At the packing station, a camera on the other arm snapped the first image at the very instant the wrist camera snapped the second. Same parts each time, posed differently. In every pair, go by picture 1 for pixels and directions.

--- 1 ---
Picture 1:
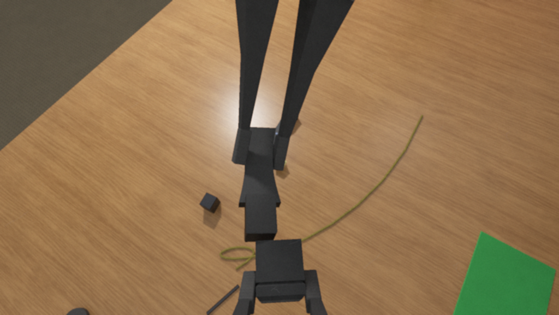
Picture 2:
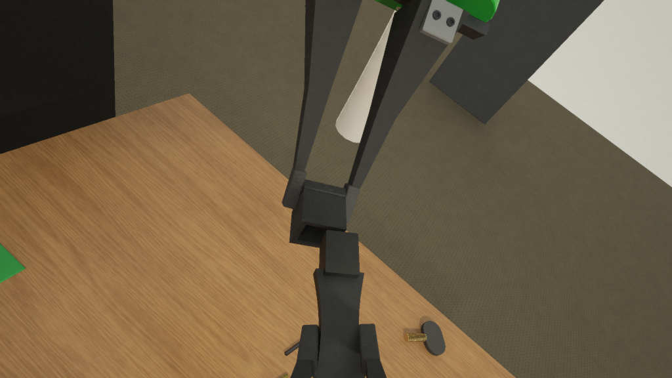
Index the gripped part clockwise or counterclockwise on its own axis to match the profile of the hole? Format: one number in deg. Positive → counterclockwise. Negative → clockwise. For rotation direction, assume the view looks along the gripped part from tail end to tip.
-8

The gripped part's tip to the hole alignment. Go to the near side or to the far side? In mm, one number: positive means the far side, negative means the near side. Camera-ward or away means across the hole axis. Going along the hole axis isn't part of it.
6.2

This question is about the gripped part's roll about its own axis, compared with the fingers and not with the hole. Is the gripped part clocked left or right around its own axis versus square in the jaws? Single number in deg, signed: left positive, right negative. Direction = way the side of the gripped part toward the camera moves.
15

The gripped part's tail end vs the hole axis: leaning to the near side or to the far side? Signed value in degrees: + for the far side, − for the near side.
2

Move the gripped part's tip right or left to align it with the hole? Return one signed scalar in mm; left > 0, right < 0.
-9.1

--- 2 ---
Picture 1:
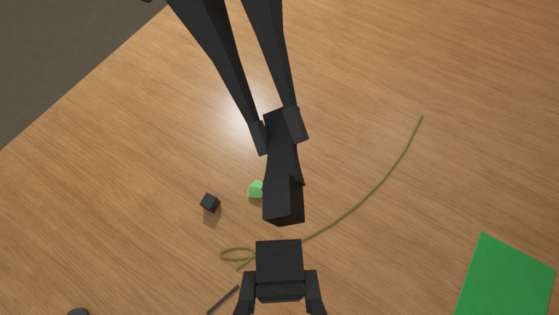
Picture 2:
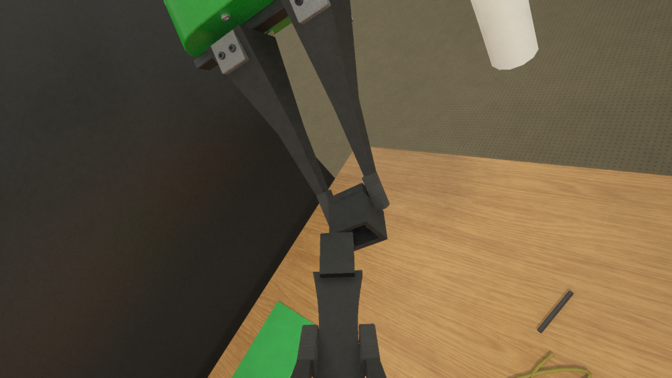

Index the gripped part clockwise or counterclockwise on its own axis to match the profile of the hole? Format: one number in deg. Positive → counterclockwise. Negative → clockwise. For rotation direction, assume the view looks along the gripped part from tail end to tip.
31

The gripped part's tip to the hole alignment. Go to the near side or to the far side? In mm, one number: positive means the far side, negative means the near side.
15.6

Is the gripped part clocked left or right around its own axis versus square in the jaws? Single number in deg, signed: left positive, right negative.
-2

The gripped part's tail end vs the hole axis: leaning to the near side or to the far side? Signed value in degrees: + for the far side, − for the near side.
0

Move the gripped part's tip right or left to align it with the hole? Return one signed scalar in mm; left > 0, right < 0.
3.7

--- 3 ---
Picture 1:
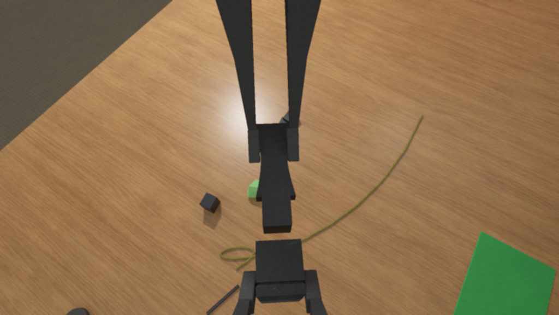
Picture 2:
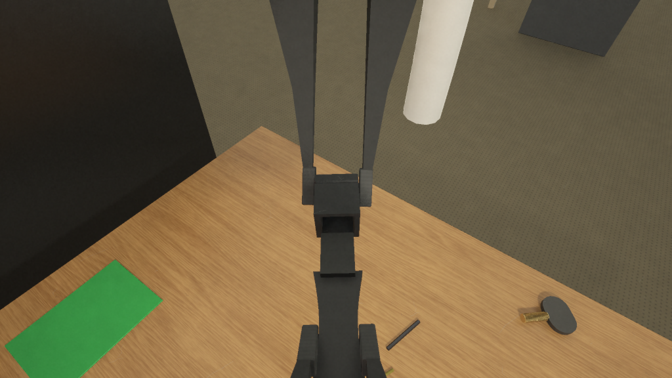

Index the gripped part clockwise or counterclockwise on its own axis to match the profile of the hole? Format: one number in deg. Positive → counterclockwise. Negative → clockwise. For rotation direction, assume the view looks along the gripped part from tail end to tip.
0

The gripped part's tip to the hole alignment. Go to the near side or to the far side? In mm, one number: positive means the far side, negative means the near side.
0.0

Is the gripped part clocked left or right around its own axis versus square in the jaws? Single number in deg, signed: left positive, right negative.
0

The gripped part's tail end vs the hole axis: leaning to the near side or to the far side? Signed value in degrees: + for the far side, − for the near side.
0

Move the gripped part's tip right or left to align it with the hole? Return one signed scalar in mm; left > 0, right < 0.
0.0

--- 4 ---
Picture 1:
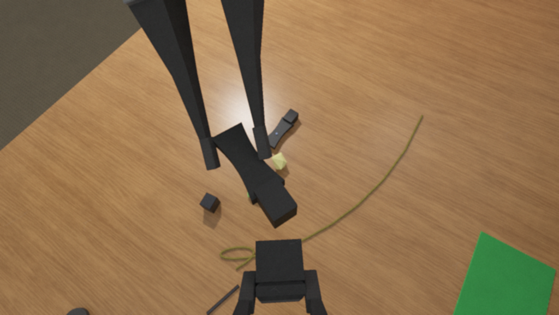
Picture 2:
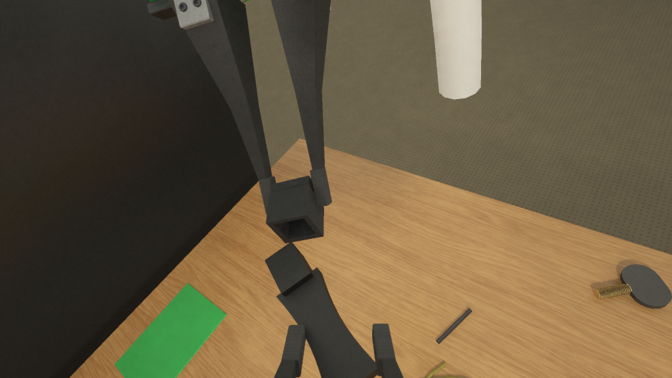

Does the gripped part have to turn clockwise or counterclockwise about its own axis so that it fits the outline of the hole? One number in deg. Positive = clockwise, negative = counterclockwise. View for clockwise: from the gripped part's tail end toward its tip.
-2

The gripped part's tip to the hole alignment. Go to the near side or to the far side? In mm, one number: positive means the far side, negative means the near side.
-0.3

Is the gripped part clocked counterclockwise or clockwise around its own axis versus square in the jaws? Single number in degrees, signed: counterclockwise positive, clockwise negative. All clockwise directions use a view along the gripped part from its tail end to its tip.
18

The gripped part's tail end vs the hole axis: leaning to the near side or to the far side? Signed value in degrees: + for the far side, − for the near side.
0

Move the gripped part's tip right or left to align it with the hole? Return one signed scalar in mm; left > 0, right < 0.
5.2

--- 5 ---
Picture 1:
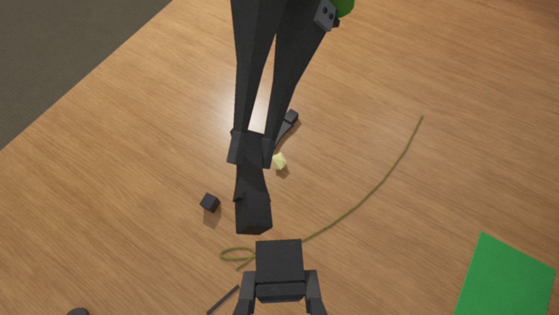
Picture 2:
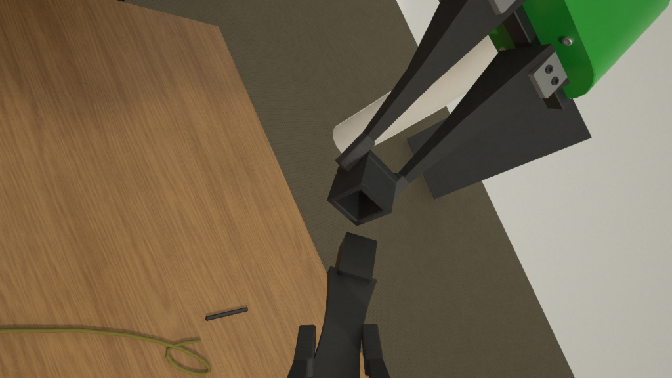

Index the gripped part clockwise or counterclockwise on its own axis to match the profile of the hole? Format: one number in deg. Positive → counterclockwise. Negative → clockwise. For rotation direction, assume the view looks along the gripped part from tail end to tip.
-32

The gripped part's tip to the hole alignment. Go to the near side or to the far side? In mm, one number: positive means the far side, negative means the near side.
-9.5

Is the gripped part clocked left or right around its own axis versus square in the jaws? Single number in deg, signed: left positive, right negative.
14

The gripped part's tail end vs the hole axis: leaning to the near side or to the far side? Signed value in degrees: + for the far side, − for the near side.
0

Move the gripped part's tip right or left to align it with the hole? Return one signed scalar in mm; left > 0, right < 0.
-12.8

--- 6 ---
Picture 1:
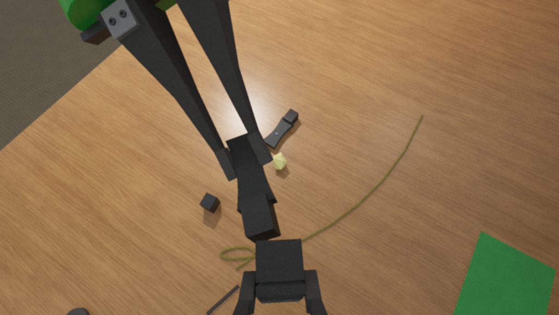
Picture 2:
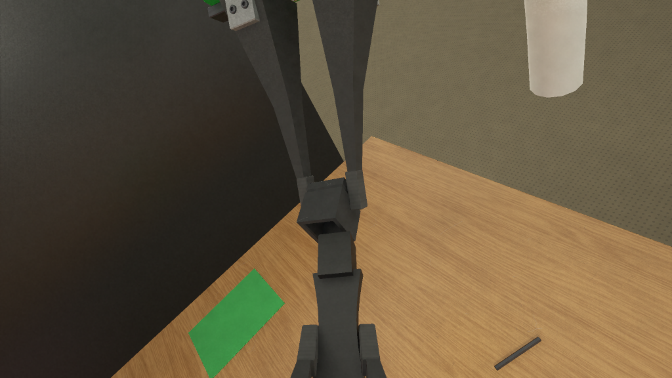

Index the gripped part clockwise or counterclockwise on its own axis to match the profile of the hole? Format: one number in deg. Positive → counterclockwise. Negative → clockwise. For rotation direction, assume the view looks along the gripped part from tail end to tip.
16

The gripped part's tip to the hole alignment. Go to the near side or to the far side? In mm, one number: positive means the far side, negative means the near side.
-0.9

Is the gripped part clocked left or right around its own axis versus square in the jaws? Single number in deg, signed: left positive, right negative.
-11

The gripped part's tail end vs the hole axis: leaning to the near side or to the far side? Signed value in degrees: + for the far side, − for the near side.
4

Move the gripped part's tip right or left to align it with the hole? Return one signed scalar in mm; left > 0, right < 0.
-7.3
